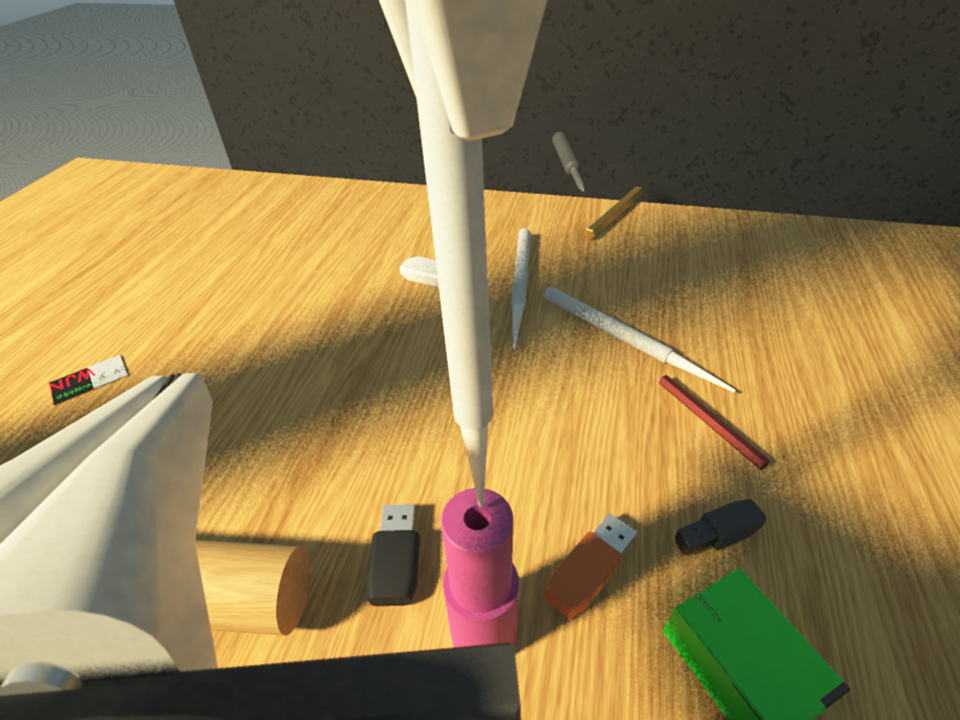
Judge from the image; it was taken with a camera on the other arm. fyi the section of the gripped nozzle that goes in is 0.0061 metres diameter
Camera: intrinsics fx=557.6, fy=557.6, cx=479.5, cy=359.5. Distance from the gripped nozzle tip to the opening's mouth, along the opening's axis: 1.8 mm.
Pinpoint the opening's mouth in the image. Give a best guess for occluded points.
(477, 517)
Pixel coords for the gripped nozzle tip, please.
(481, 505)
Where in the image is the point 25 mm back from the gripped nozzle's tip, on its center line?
(476, 441)
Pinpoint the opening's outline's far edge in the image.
(476, 505)
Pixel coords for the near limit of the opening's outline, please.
(477, 530)
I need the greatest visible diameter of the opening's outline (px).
28
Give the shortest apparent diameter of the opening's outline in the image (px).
25
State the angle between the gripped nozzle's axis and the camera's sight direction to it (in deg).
32
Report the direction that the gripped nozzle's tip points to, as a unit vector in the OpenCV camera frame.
[0.04, 0.72, 0.69]
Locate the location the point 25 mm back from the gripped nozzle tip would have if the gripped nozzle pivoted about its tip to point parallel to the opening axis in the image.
(478, 441)
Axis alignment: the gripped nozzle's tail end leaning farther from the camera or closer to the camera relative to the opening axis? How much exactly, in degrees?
0 degrees
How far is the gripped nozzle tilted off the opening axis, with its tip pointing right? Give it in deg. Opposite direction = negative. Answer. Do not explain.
+1
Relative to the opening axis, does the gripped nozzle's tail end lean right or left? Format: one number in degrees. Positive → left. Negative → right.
+1
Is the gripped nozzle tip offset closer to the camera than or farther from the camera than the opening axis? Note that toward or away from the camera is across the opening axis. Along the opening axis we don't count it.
farther
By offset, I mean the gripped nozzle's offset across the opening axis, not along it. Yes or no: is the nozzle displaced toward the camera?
No
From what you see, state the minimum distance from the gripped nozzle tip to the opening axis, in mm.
2.6
